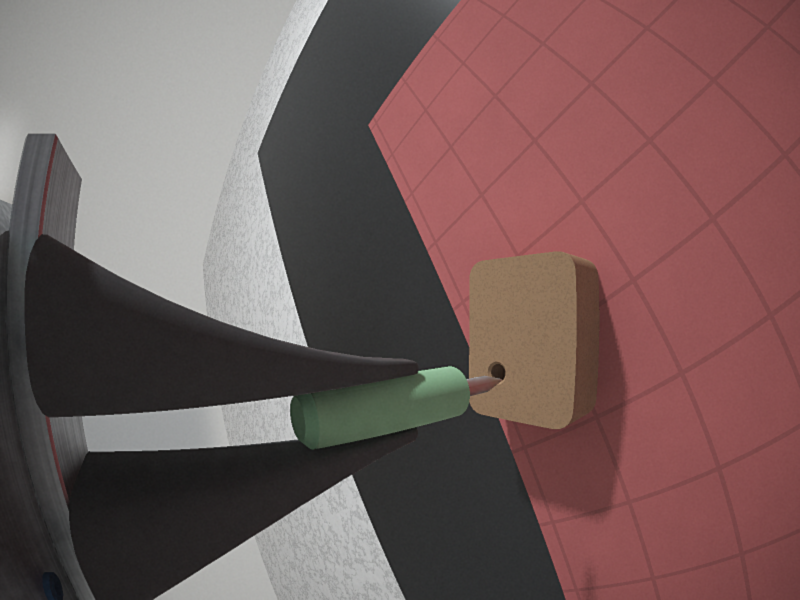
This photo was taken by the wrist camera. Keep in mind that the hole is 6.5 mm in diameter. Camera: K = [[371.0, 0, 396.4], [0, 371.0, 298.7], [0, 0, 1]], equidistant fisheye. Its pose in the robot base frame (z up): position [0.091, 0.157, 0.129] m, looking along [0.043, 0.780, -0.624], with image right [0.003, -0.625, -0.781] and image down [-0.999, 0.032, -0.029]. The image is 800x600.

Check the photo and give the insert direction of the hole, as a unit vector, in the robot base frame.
[0.00, 0.00, -1.00]
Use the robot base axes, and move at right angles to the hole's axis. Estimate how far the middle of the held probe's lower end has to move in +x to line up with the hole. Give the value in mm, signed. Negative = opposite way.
-2
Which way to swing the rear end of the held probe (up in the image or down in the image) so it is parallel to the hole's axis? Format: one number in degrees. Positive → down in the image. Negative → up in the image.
0
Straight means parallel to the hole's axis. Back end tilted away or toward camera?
away
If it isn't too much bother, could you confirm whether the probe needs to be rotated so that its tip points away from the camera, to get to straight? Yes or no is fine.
Yes
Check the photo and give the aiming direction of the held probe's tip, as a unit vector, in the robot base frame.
[0.03, -0.07, -1.00]
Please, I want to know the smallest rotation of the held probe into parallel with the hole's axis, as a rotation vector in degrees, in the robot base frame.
[4, 2, 0]
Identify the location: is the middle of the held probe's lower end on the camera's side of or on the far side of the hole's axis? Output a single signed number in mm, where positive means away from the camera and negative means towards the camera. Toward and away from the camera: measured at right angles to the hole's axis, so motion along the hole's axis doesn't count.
-16
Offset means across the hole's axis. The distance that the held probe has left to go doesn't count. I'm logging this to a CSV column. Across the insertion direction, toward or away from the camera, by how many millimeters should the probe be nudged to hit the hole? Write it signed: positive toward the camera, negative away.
-16
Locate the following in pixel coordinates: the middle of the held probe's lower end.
[500, 380]
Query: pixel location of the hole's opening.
[496, 373]
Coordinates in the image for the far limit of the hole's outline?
[489, 374]
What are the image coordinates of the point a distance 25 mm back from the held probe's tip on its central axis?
[436, 394]
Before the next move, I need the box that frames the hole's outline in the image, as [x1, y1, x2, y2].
[489, 364, 504, 382]
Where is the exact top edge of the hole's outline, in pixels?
[495, 364]
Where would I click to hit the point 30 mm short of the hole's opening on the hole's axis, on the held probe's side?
[437, 384]
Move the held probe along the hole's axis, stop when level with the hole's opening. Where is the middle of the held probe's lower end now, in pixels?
[535, 371]
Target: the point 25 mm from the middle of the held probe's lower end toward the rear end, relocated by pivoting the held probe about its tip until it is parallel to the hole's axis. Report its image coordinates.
[440, 393]
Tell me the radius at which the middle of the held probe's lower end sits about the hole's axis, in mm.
16
